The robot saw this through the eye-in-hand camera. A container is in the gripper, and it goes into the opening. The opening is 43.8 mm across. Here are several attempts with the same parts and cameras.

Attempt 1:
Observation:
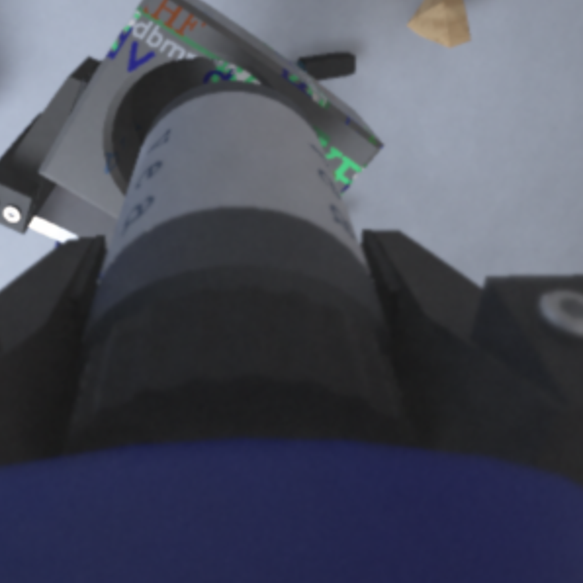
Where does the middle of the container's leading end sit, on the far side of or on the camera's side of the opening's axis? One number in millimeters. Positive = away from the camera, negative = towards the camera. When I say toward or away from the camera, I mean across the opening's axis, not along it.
-1.3
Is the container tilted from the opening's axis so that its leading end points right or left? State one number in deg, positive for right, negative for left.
0
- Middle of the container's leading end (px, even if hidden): (231, 163)
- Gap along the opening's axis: 16.6 mm

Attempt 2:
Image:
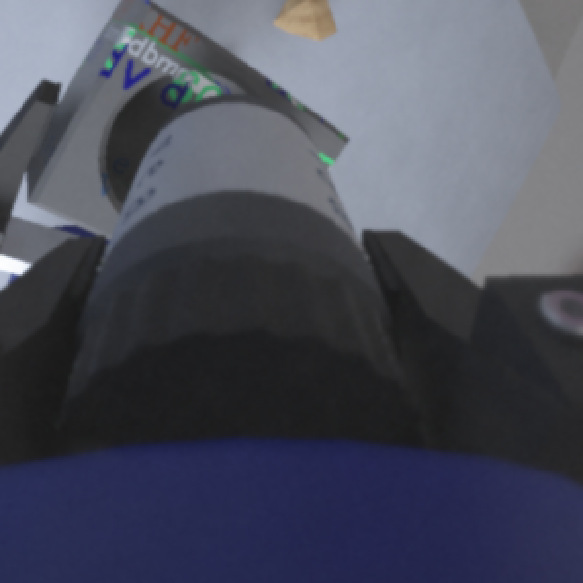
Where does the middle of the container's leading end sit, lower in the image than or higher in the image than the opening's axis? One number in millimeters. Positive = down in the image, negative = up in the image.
-0.9
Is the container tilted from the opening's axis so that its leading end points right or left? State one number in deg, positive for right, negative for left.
19
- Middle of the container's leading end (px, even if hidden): (232, 177)
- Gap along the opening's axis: 21.6 mm

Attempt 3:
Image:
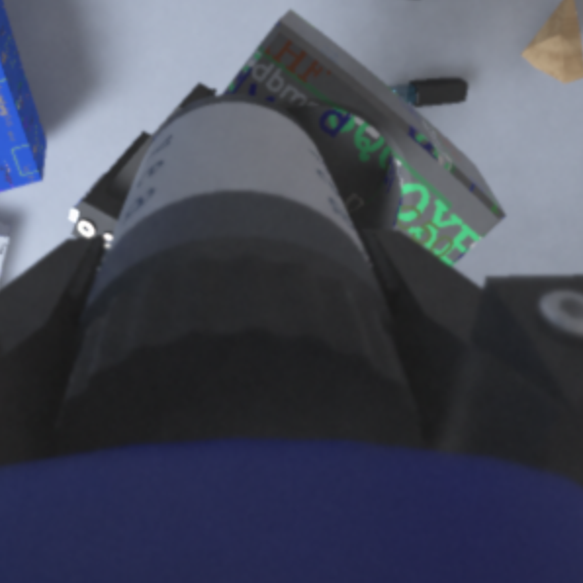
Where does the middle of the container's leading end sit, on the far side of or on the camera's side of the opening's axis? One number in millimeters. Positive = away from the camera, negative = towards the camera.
-1.8
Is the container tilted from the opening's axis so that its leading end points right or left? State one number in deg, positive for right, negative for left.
-10
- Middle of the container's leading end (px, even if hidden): (232, 177)
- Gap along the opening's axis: 5.5 mm
